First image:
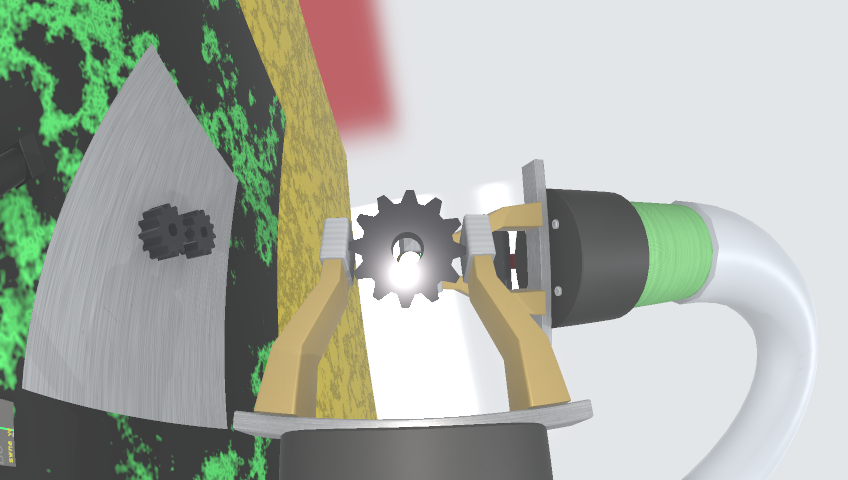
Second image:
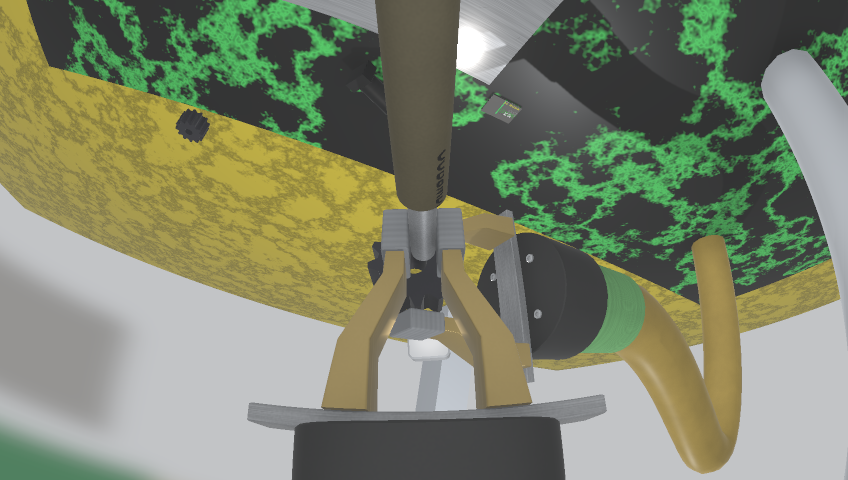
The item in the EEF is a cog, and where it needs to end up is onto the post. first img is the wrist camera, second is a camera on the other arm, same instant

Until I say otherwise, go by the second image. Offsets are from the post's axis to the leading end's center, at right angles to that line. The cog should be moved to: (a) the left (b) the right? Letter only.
b
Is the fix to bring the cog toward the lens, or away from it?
Toward the lens, 1.5 mm.
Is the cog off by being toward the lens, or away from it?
Away from the lens, 1.5 mm.
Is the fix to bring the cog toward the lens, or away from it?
Toward the lens, 1.5 mm.
